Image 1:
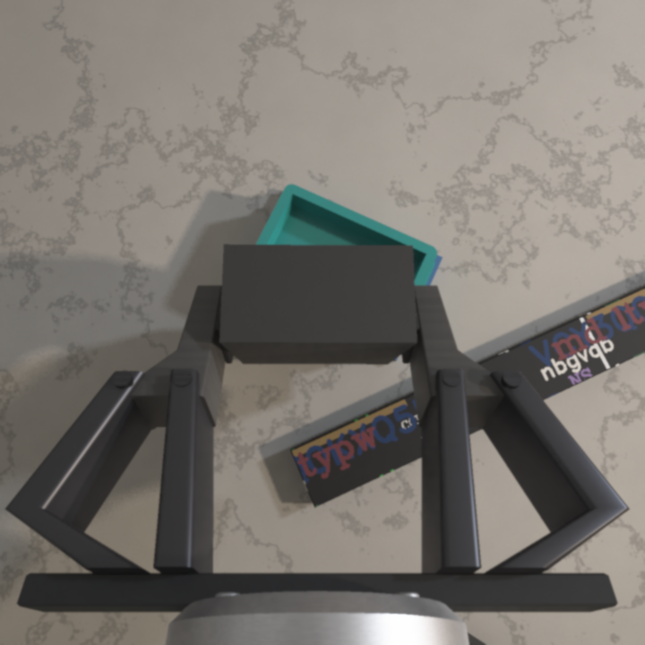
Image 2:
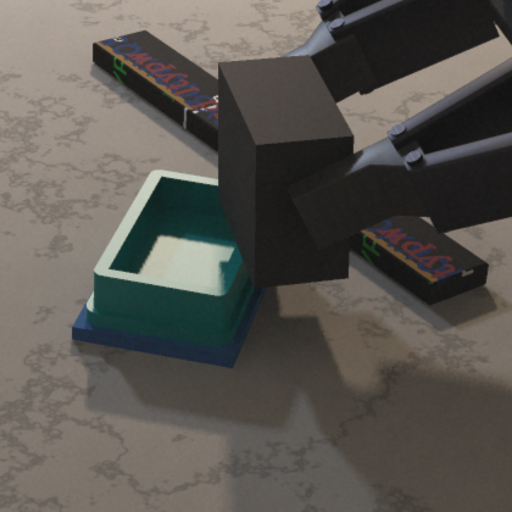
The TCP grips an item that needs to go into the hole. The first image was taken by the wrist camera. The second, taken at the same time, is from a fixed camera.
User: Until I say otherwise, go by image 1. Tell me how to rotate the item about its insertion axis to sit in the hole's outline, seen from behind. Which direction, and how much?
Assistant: Clockwise, 25 degrees
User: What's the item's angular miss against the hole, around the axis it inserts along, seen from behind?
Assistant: 25 degrees counterclockwise
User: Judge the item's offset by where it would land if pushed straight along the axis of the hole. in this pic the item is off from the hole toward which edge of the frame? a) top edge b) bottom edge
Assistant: b
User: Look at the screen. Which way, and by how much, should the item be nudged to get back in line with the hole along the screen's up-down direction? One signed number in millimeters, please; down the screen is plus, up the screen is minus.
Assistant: -26.2 mm
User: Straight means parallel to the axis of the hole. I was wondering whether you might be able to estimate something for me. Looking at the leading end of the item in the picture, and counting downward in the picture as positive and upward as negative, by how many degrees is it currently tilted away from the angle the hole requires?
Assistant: +3°
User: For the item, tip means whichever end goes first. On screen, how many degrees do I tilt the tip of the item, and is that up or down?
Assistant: 3°, up
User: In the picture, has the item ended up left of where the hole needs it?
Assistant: Yes
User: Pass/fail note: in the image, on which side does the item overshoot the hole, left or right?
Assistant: Left
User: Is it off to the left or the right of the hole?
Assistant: left
